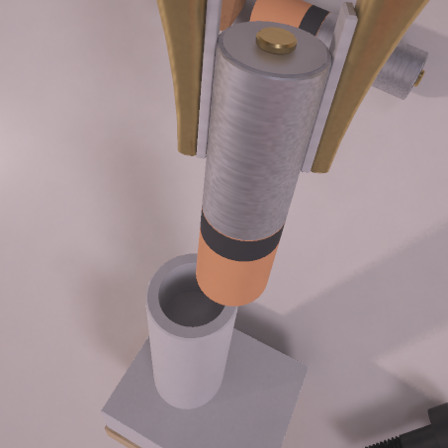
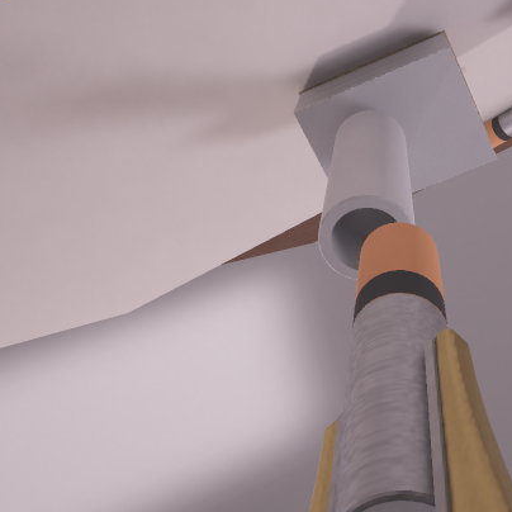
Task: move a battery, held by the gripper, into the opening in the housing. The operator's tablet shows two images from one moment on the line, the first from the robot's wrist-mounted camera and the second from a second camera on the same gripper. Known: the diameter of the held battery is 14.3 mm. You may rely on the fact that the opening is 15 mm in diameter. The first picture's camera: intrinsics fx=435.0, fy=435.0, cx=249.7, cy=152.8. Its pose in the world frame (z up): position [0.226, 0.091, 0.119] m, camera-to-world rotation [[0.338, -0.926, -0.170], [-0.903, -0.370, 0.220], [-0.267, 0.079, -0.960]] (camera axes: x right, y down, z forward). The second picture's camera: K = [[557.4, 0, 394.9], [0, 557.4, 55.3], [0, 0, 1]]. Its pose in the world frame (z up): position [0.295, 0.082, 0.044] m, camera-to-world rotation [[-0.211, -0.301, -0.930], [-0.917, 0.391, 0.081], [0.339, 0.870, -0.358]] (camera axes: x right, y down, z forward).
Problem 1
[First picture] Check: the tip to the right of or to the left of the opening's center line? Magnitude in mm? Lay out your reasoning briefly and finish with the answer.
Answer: Tip at [232, 273], opening at [193, 293]
Gap along the axis ≈ 12.1 mm
Pushed straight in, it lands at [227, 302]
Its miss has a component of 34.7 px to the right
Scale that way ≈ 4.6 px/mm
Offset = 34.7 / 4.6 = 7.5 mm
Final answer: 7.5 mm right
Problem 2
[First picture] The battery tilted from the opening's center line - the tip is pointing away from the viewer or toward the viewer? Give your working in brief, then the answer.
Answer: Tip at [232, 273]
50 mm back along its center line: [275, 45]
If it were straight, that would be at [269, 56]
The difference has a component of 11.8 px away from the viewer
At about 4.48 px/mm, that's 11.8 / 4.48 = 2.6 mm
Its back end leans asin(2.6 / 50) = 3° that way, so its tip points toward the viewer
Final answer: toward
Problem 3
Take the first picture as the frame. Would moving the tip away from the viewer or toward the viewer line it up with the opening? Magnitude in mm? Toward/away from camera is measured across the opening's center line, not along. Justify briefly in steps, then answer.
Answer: The first picture: tip at [232, 273], opening at [193, 293]
The second picture: tip at [399, 256], opening at [367, 240]
Let g be the gap along the axis, d the offset away from the first picture's camera, and s the offset to the right in the first picture
s ≈ 7.6 mm
In the first picture it looks 3.8 mm out along the axis: 0.46 g + 0.89 d - 0.07 s = 3.8
In the second picture it looks 2.8 mm out along the axis: 0.56 g - 0.55 d - 0.62 s = 2.8
Solving: g = 12.1 mm, d = -1.4 mm
Final answer: 1.4 mm away
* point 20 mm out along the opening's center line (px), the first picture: [196, 241]
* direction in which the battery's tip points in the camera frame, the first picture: [-0.13, 0.74, 0.66]
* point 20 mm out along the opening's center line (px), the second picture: [364, 308]
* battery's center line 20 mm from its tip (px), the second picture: [400, 333]
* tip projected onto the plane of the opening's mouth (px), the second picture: [397, 220]
